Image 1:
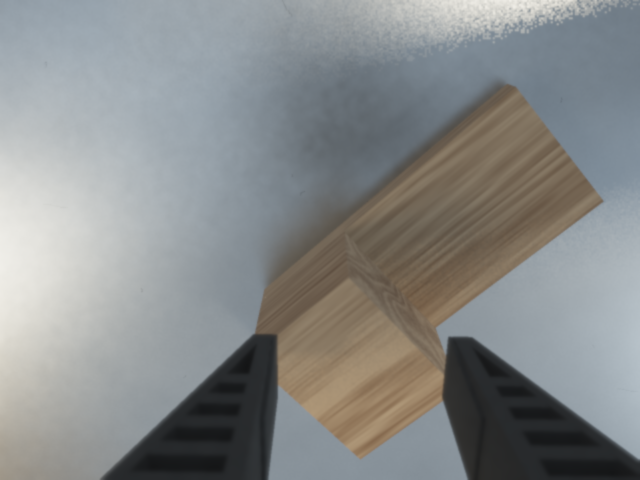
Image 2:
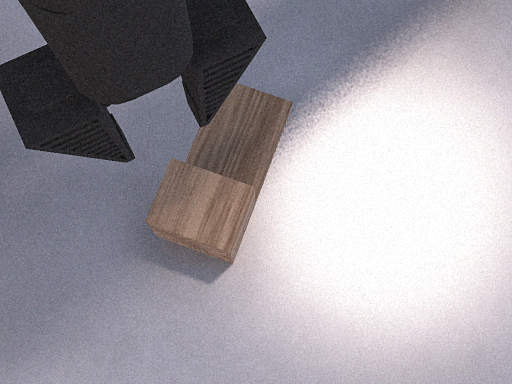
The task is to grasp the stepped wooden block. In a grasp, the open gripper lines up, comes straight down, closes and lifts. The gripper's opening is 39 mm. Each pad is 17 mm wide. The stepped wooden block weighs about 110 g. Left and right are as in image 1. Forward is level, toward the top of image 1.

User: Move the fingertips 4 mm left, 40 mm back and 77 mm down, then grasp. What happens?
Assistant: A finger hits the stepped wooden block on the way in.

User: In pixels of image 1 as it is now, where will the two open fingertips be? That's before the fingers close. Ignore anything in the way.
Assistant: (285, 342) and (387, 343)

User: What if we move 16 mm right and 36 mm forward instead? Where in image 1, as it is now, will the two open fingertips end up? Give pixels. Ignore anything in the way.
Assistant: (350, 218) and (535, 220)

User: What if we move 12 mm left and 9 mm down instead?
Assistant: (233, 344) and (390, 346)

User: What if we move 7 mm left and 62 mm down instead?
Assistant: (268, 261) and (385, 263)

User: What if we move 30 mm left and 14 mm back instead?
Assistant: (154, 414) and (315, 416)

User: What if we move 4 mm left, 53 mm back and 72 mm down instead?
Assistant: (284, 380) and (386, 381)

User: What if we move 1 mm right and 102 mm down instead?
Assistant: (299, 223) and (398, 224)

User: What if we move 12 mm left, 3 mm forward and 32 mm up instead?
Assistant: (200, 445) and (415, 448)

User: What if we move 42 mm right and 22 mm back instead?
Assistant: (451, 440) and (609, 442)
